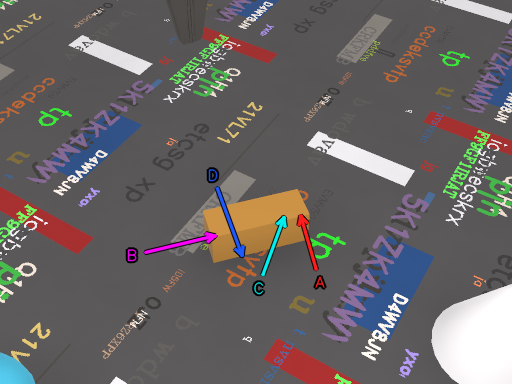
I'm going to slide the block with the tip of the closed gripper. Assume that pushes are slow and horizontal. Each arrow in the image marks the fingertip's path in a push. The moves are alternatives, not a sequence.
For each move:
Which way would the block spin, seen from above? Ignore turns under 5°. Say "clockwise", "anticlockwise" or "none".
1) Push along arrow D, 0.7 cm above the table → anticlockwise
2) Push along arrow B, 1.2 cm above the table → none
